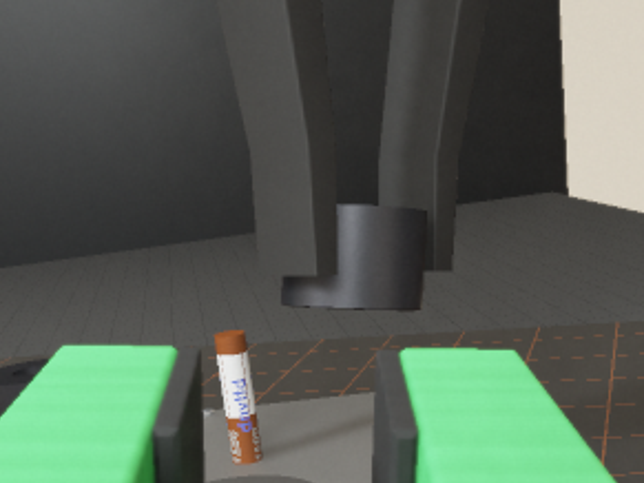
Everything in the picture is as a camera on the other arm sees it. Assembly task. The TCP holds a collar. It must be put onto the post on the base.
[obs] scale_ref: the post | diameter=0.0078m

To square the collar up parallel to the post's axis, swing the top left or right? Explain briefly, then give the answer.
Bottom at (351, 307)
20 mm back along its center line: (355, 214)
If it were straight, that would be at (341, 216)
The difference has a component of 14.7 px right
At about 4.62 px/mm, that's 14.7 / 4.62 = 3.2 mm
Its top leans asin(3.2 / 20) = 9° that way, so its bottom points left
Answer: Left
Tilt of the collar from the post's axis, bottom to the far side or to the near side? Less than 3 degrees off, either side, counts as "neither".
Near side
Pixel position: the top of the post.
(229, 333)
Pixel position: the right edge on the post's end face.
(244, 331)
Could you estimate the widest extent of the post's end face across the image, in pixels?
31
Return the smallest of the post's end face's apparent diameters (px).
6
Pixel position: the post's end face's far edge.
(229, 330)
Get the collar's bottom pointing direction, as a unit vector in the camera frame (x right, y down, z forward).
[-0.03, 0.99, 0.17]
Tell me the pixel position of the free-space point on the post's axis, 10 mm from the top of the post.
(223, 293)
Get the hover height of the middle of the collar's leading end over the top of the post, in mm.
8.5
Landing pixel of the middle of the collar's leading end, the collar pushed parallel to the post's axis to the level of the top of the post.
(355, 345)
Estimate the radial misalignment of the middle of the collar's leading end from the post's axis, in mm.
42.2
